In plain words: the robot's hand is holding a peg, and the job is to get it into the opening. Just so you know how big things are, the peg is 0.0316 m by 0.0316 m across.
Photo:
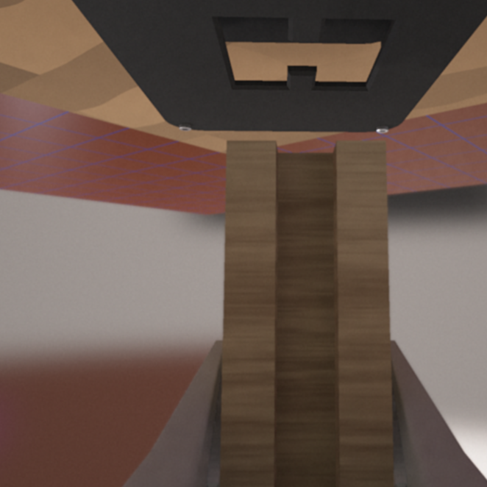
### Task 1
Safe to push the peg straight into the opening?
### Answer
Yes. It's lined up and straight, so push it straight in.
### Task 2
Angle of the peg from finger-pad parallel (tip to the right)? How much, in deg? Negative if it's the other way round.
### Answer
0
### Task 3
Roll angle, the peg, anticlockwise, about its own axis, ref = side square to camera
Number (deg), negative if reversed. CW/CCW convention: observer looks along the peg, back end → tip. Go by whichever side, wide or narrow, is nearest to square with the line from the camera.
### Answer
-1
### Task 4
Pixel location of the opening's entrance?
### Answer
(303, 60)
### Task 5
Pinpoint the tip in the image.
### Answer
(305, 159)
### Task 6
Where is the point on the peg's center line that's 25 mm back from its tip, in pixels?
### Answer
(305, 268)
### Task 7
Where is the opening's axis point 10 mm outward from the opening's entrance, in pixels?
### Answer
(303, 100)
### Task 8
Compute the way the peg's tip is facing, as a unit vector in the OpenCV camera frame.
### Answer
[0.00, -0.99, 0.13]
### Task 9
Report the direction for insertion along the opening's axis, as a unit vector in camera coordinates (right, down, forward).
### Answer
[0.00, -0.99, 0.13]
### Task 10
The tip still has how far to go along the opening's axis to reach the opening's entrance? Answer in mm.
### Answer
24.0 mm
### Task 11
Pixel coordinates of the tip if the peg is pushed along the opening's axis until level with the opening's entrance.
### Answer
(305, 60)
